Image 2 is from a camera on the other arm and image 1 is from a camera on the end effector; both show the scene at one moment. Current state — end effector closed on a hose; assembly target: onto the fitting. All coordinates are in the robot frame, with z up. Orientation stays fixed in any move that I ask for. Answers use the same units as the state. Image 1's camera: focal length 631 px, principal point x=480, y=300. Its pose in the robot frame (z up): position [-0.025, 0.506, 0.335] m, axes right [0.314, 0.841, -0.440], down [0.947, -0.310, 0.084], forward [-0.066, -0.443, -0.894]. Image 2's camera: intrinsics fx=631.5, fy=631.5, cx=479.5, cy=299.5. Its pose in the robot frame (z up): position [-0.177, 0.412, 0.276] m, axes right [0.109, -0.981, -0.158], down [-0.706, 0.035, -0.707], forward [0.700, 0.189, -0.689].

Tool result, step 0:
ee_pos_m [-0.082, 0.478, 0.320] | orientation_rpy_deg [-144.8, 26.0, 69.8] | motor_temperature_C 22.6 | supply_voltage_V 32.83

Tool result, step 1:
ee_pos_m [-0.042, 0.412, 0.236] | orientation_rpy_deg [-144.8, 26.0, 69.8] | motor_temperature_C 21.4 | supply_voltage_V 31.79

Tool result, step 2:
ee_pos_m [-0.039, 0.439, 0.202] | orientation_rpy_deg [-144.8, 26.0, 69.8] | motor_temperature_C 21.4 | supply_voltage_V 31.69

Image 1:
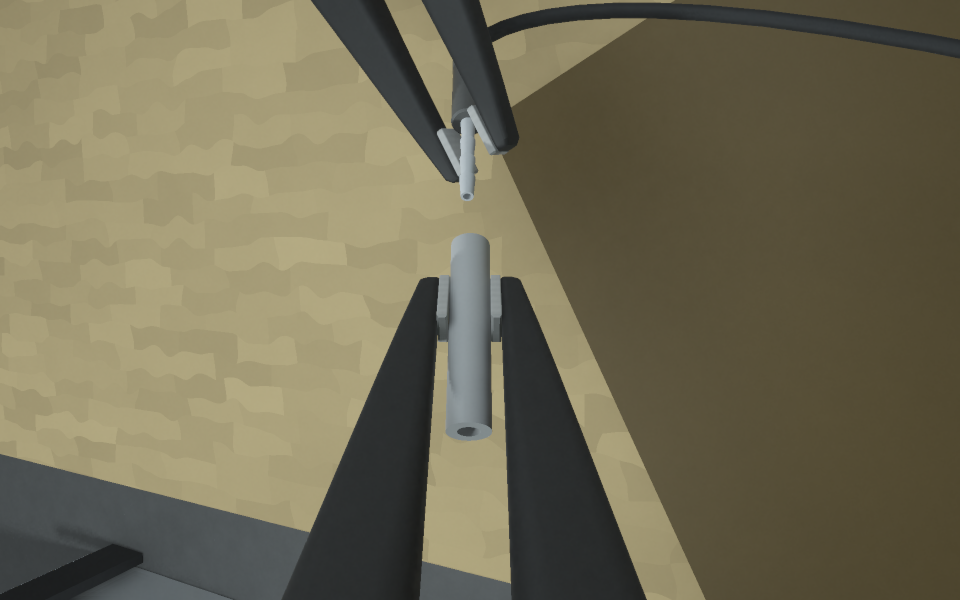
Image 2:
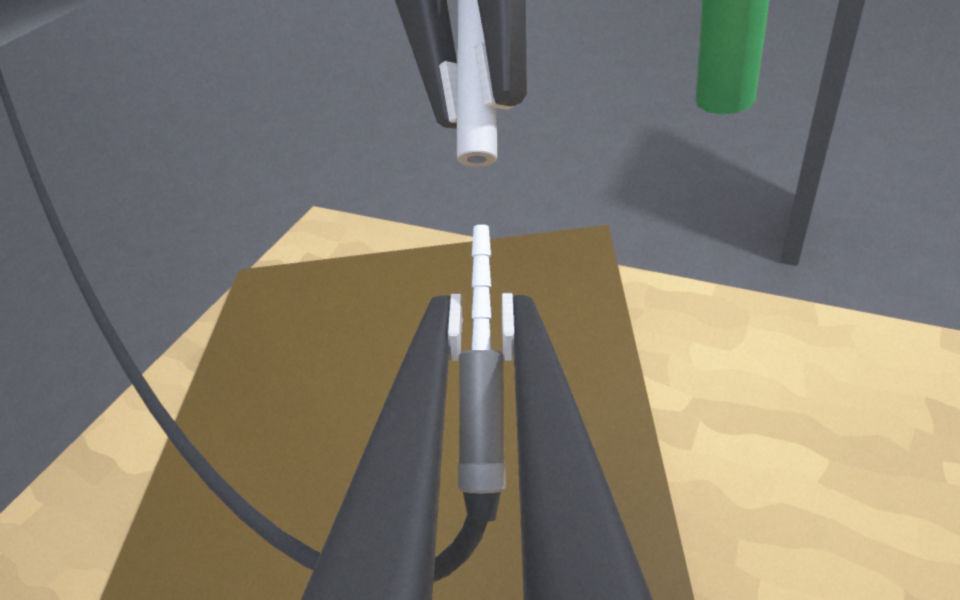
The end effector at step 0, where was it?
[-0.082, 0.478, 0.320]

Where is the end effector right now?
[-0.039, 0.439, 0.202]
